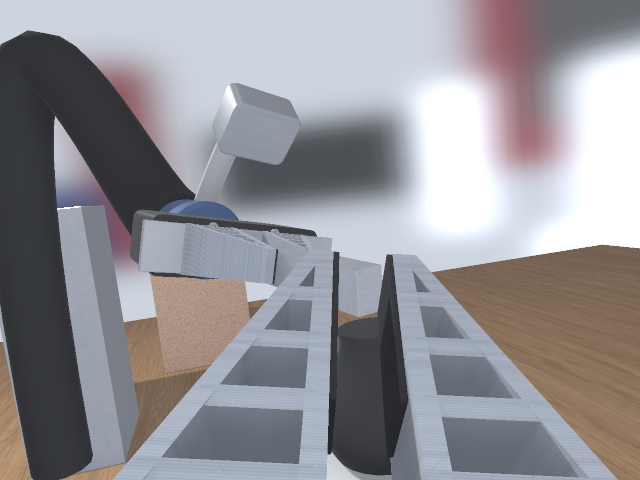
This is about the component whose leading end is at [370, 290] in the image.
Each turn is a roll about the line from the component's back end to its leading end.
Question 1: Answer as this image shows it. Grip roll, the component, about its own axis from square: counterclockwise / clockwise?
counterclockwise
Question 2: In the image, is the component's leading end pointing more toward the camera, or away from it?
toward
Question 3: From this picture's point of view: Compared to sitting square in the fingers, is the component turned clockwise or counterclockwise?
counterclockwise
